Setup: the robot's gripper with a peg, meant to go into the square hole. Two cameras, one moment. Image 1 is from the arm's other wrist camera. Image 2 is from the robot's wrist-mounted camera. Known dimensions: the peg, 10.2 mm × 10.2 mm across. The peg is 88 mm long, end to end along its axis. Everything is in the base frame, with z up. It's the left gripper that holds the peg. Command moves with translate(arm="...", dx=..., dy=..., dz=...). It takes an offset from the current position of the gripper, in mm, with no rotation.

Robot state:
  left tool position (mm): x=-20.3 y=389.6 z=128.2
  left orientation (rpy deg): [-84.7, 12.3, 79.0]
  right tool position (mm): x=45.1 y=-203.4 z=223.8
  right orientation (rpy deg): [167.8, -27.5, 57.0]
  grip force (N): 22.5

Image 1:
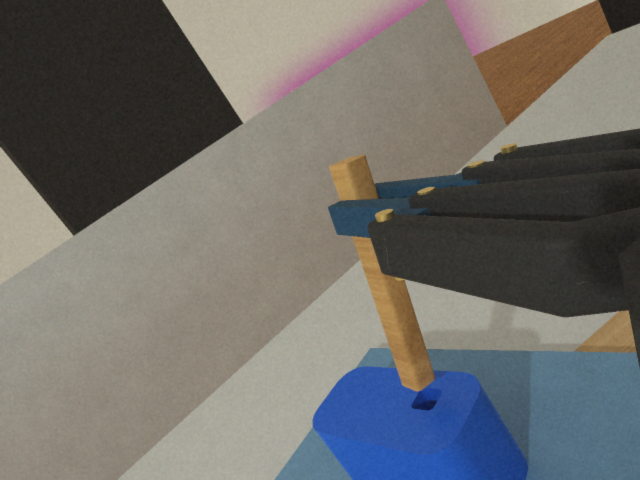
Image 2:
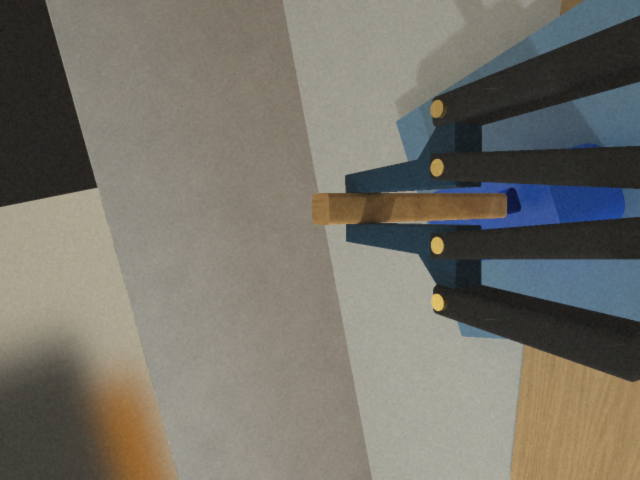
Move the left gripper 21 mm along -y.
translate(arm="left", dx=0.0, dy=-21.0, dz=0.0)
